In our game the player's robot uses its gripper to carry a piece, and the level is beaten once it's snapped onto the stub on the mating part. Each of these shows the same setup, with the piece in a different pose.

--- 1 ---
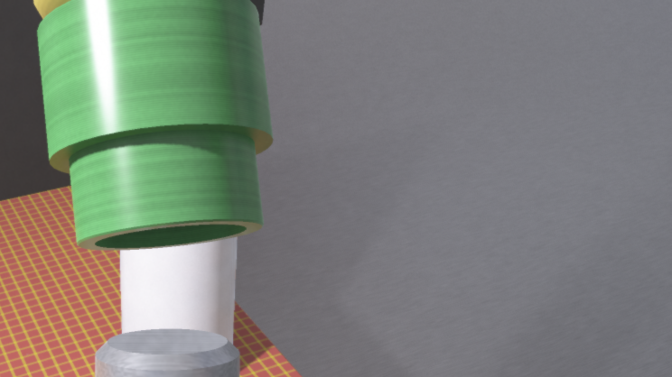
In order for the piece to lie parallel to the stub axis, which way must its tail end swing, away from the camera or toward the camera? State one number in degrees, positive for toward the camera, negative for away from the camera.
12
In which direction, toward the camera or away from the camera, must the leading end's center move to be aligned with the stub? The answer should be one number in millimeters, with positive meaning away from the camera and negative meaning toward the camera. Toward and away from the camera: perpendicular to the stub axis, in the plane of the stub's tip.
-3
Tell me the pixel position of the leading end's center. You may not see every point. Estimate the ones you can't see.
x=171, y=237

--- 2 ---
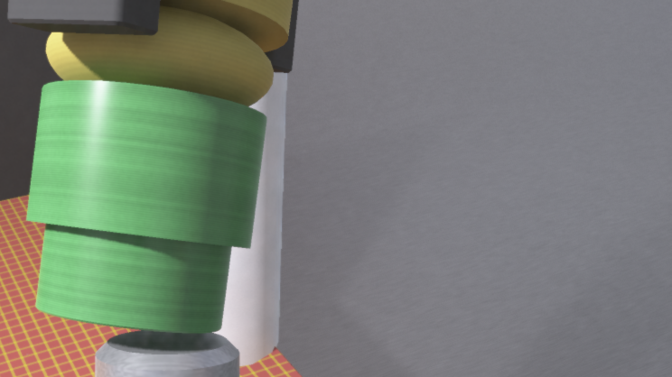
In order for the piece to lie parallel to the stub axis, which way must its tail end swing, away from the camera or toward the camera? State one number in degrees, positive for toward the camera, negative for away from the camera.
5
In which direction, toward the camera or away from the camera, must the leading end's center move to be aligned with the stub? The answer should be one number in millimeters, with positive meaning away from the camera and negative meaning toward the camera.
-3
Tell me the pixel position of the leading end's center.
x=129, y=318

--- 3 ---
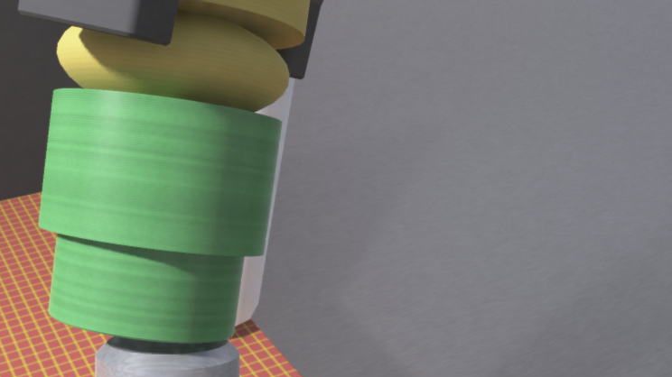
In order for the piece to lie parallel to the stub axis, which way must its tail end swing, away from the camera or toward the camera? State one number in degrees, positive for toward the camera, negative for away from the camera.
1
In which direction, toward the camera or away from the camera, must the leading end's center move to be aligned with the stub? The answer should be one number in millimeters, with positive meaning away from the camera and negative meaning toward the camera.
-3
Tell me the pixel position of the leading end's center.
x=142, y=322

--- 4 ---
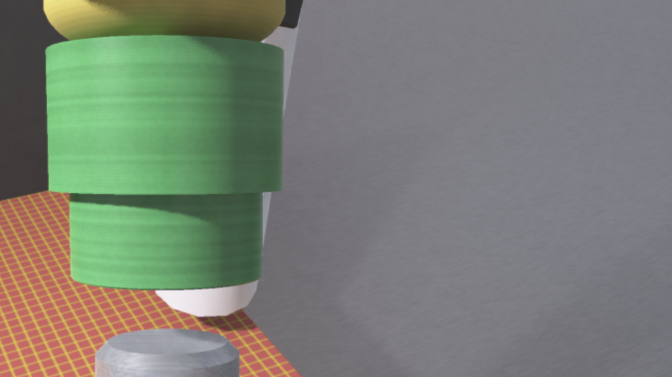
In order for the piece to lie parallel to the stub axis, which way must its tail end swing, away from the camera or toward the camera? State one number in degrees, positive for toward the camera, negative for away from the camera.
0
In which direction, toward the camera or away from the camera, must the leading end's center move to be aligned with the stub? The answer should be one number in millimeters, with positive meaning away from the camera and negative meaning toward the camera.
0
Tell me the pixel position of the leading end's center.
x=167, y=276

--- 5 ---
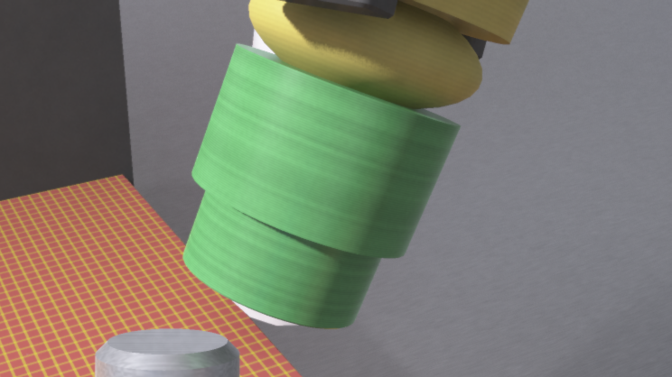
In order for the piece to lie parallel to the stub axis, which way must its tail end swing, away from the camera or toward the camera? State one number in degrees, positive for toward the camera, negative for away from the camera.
-10
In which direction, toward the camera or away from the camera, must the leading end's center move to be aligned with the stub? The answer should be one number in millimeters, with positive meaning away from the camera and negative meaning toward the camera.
-6
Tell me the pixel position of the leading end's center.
x=268, y=285

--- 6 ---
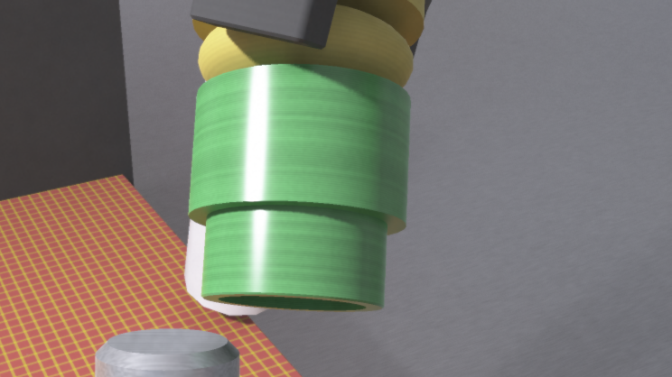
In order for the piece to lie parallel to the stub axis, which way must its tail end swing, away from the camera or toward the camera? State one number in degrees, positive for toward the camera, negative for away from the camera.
14
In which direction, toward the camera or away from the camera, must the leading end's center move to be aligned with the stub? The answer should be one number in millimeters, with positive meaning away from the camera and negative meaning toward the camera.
-6
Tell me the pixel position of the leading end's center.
x=291, y=303

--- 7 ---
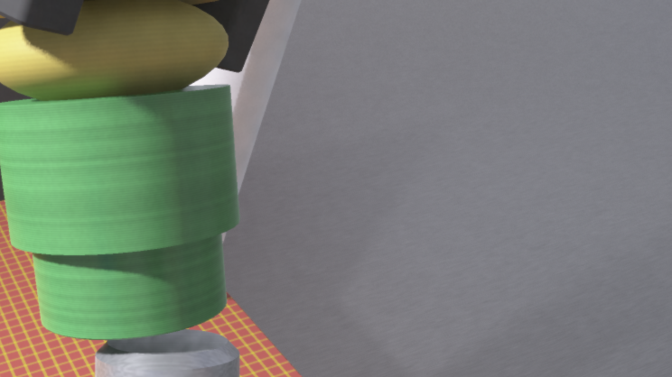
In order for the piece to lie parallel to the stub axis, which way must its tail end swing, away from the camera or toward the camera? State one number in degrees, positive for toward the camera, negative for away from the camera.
-6
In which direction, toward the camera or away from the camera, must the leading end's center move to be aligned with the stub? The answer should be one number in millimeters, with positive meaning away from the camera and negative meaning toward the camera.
-4
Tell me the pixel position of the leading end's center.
x=134, y=310

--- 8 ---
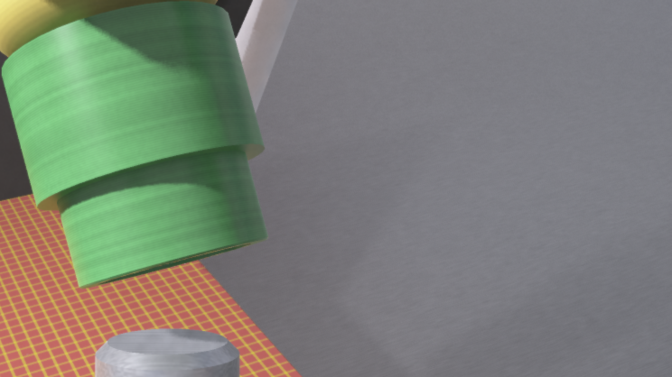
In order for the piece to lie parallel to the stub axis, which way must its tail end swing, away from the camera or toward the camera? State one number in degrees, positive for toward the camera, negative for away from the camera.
9
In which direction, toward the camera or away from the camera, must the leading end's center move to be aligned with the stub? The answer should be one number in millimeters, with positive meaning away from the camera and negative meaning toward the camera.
3
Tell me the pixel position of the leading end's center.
x=174, y=264
